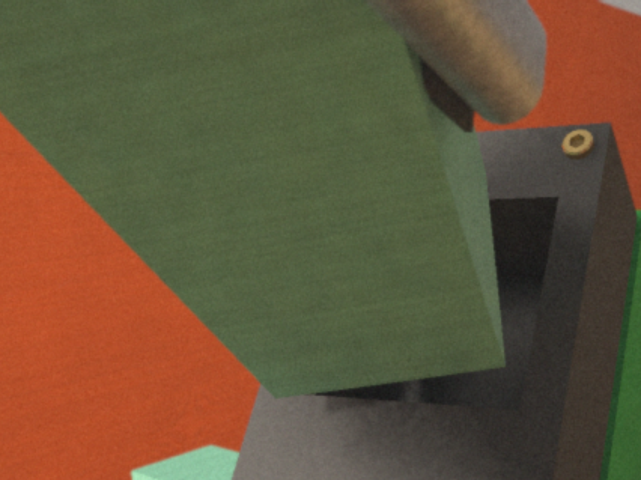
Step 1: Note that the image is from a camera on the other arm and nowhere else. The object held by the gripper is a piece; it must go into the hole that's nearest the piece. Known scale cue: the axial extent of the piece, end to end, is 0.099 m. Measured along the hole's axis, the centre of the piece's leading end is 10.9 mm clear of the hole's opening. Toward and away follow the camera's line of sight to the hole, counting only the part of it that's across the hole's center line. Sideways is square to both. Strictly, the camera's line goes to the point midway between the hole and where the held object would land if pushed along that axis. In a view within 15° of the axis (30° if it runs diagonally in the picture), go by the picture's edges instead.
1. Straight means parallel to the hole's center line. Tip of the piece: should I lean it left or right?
Right.
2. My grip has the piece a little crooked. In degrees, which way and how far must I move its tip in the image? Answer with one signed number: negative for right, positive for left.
-7°
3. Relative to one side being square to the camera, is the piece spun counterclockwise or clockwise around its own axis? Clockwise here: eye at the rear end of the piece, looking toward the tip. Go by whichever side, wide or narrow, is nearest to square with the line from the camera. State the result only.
Clockwise
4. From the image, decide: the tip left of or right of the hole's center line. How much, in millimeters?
Left, 5.1 mm
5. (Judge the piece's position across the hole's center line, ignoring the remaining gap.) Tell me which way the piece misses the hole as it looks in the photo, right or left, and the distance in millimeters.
Left, 5.1 millimeters
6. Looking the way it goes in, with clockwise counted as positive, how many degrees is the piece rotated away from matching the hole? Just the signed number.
-16
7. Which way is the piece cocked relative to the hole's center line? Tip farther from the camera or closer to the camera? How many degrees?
Farther, 6°
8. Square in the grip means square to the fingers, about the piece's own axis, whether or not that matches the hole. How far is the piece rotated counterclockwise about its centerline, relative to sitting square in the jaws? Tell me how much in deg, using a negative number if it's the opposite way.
16
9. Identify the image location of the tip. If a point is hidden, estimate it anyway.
(384, 281)
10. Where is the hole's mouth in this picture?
(430, 296)
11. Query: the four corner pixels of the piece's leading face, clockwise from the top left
(281, 209), (485, 173), (505, 366), (275, 398)
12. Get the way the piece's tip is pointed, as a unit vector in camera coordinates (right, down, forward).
[0.21, 0.42, 0.88]
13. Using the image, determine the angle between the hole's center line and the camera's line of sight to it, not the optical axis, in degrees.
37°
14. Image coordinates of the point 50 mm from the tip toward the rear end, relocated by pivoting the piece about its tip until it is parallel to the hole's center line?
(231, 97)
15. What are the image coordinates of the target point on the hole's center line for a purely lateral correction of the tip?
(409, 267)
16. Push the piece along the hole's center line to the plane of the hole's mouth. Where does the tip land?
(407, 309)
